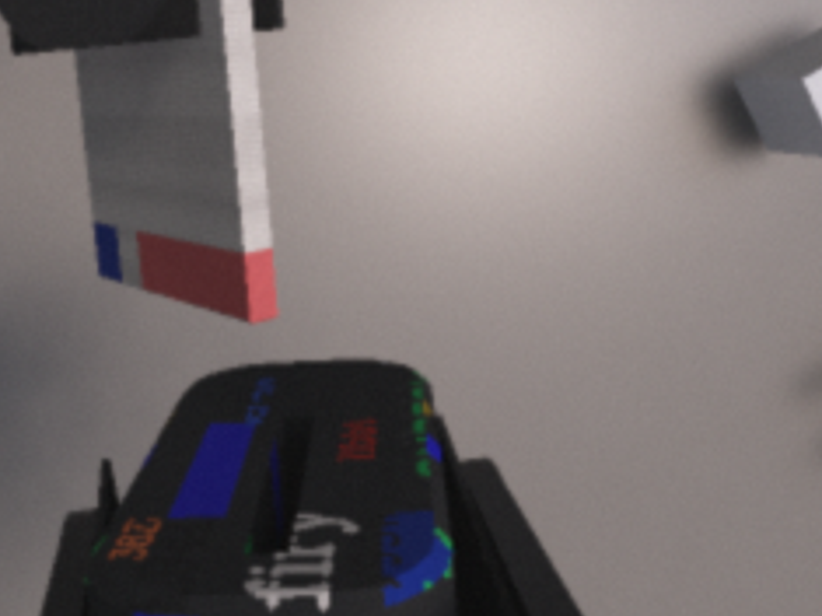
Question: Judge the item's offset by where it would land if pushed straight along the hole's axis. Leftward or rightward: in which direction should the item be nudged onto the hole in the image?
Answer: Rightward

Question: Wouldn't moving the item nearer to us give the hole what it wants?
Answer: Yes
